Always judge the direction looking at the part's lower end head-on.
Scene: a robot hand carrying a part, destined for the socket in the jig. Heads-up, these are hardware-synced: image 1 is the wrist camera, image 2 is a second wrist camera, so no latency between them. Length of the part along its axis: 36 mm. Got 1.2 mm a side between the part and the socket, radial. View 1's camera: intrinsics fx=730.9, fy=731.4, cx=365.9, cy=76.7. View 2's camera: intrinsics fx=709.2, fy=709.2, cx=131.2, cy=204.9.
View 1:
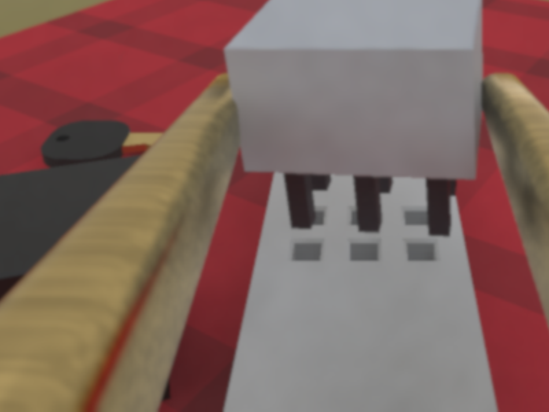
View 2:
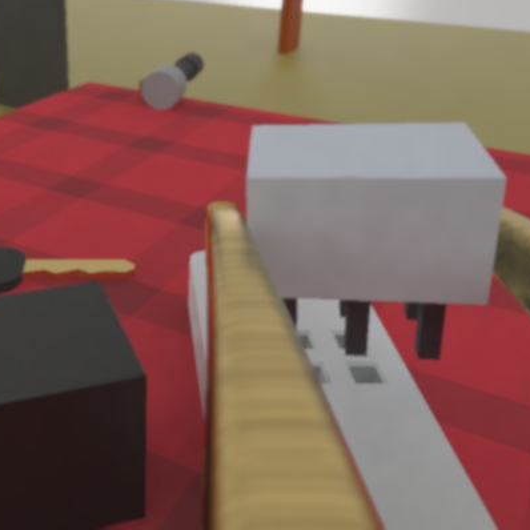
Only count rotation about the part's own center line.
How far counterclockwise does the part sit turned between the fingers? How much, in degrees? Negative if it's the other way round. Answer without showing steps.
11

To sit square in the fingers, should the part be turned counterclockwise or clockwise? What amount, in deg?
11° clockwise
